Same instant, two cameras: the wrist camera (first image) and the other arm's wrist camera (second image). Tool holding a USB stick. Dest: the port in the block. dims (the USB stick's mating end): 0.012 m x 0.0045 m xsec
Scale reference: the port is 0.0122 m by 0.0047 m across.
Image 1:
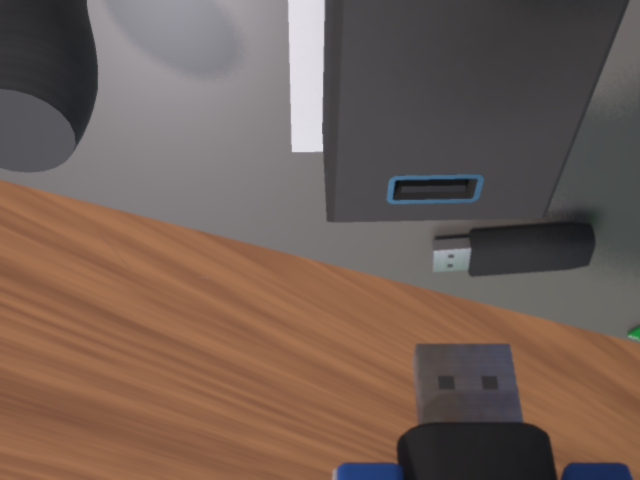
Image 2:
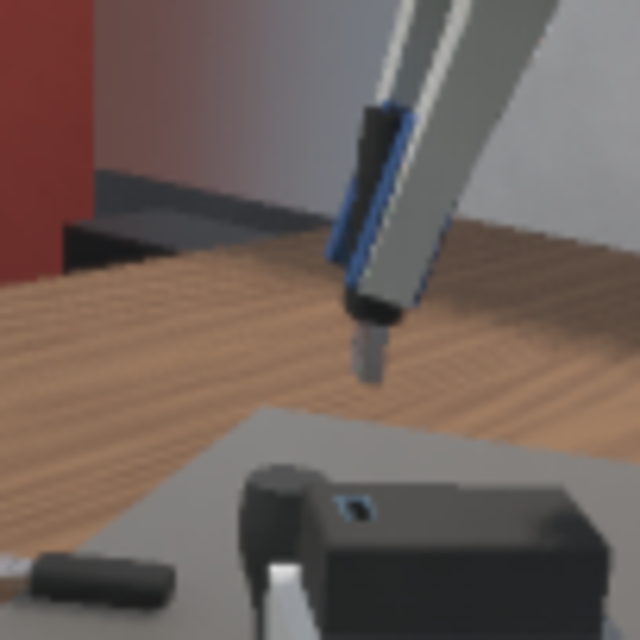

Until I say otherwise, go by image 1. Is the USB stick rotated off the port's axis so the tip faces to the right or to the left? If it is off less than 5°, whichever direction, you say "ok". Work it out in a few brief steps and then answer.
Tip at [460, 351]
10 mm back along its center line: [469, 423]
If it were straight, that would be at [472, 425]
The difference has a component of 2.2 px to the left
At about 8.4 px/mm, that's 2.2 / 8.4 = 0.3 mm
Its rear end leans asin(0.3 / 10) = 2° that way, so its tip points to the right
Answer: ok

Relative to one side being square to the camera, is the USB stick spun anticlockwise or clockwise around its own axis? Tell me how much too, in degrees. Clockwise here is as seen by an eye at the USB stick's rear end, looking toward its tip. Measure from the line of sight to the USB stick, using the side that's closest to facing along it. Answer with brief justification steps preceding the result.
Across its tip, its midline runs from [413, 351] to [507, 351]
Square to the camera, that would run from [413, 356] to [508, 346]
So it's rolled about 12° clockwise
Answer: clockwise, 12°

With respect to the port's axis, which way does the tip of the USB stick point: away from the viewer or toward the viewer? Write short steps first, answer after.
Tip at [460, 351]
10 mm back along its center line: [469, 423]
If it were straight, that would be at [472, 425]
The difference has a component of 1.6 px toward the viewer
At about 3.26 px/mm, that's 1.6 / 3.26 = 0.5 mm
Its rear end leans asin(0.5 / 10) = 3° that way, so its tip points away from the viewer
Answer: away

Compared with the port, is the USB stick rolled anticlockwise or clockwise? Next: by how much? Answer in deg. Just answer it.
anticlockwise, 1°
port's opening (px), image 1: [434, 189]
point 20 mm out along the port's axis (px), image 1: [452, 304]
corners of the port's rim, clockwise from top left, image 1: [395, 179], [478, 178], [472, 198], [392, 200]
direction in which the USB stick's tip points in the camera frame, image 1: [0.00, -0.78, 0.62]
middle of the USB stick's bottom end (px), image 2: [366, 377]
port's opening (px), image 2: [356, 508]
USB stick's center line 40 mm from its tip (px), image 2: [388, 166]
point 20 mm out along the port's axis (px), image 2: [363, 412]
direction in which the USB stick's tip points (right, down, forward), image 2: [-0.11, 0.94, 0.33]
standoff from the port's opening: 27.1 mm
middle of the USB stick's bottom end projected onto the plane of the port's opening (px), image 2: [356, 508]
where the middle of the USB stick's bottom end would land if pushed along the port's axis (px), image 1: [434, 189]

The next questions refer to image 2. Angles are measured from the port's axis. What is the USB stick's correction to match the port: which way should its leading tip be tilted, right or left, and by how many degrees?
Right, 2 degrees

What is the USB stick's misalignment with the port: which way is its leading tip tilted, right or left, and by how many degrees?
Left, 2 degrees
